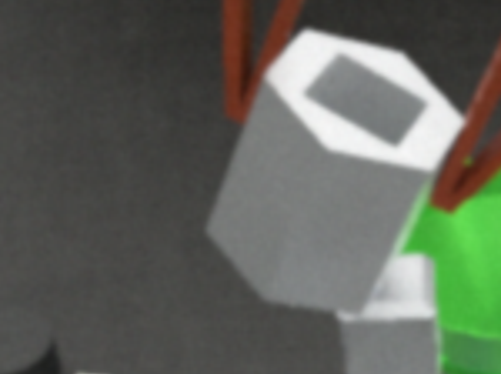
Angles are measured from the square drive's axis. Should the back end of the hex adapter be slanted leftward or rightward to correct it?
It should be slanted leftward.

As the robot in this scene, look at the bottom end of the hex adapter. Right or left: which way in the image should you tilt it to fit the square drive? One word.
right

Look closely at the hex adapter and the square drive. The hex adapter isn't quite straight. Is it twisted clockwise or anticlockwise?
clockwise

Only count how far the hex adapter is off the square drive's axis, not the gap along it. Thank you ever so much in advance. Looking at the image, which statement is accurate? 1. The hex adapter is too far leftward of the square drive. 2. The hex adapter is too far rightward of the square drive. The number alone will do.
1
